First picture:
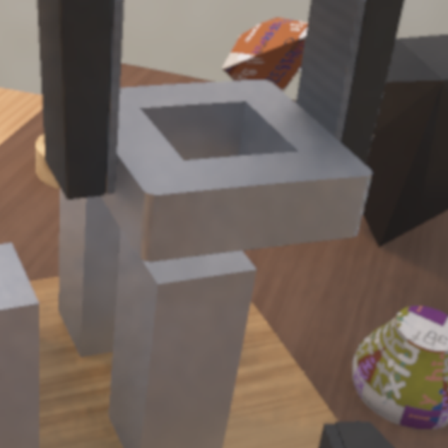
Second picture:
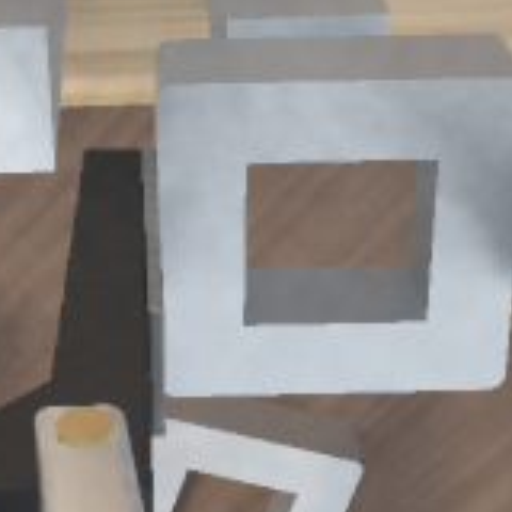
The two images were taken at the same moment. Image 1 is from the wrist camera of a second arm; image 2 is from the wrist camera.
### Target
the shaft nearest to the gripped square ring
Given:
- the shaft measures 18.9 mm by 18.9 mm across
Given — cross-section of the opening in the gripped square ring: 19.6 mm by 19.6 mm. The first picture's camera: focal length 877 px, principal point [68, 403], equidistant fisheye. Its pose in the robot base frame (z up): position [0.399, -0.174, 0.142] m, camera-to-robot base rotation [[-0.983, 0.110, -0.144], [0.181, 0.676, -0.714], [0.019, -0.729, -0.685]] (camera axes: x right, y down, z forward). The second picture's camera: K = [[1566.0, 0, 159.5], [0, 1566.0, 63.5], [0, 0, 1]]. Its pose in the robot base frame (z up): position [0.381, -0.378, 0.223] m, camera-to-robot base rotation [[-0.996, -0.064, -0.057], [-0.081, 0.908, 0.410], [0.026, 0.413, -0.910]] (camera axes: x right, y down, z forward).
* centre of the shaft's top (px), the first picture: [187, 247]
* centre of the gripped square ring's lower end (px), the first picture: [209, 189]
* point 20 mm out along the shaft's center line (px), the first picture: [198, 149]
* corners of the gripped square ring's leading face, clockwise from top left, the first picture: [71, 150], [260, 134], [361, 237], [141, 264]
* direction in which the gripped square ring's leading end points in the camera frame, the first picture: [-0.02, 0.73, 0.68]
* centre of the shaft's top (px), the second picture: [307, 90]
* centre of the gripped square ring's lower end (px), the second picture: [325, 190]
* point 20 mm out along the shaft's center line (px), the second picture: [328, 171]
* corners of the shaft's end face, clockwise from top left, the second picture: [226, 19], [390, 14], [385, 159], [228, 164]
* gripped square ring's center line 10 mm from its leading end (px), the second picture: [337, 237]
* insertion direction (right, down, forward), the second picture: [-0.03, -0.41, 0.91]
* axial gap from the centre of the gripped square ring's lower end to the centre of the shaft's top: 14.9 mm
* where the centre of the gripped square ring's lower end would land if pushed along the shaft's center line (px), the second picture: [310, 130]
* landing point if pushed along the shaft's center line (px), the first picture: [200, 262]
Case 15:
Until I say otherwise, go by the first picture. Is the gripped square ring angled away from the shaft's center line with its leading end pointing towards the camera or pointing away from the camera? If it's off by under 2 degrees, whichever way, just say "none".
none
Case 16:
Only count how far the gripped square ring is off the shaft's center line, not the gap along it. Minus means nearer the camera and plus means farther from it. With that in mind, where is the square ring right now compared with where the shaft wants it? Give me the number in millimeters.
-4.5 mm
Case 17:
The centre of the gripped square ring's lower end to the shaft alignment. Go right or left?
left
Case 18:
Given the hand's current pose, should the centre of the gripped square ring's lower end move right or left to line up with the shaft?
left
